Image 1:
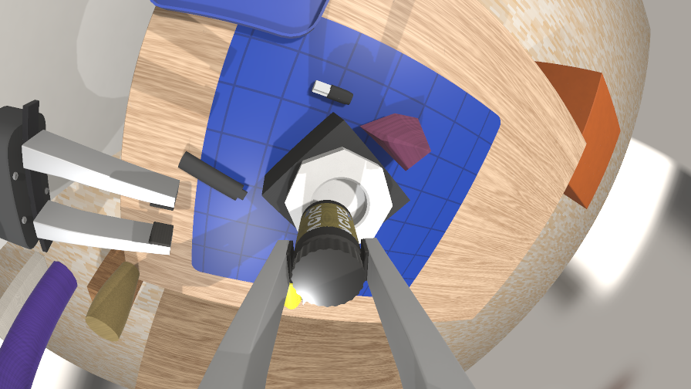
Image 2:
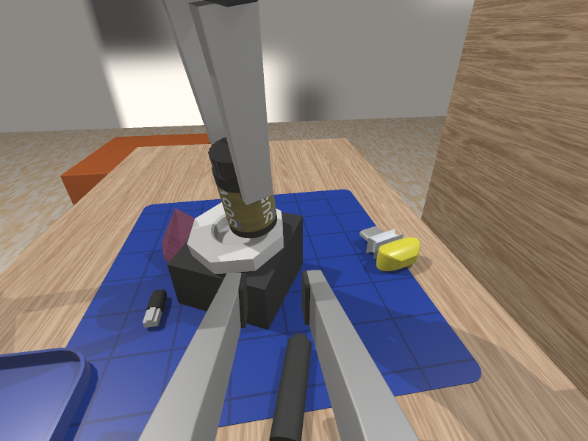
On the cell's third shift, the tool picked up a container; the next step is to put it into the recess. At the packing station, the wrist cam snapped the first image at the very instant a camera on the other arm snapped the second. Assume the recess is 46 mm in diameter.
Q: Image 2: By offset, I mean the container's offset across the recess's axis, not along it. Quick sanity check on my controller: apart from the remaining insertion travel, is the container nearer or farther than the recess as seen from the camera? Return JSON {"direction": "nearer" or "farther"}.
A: {"direction": "nearer"}
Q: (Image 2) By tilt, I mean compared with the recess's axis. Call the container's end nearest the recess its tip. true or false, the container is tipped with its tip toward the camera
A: false
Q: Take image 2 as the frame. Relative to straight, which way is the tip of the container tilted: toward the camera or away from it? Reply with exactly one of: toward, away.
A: away
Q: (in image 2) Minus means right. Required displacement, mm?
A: 14.5 mm
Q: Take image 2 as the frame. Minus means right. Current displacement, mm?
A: -14.5 mm
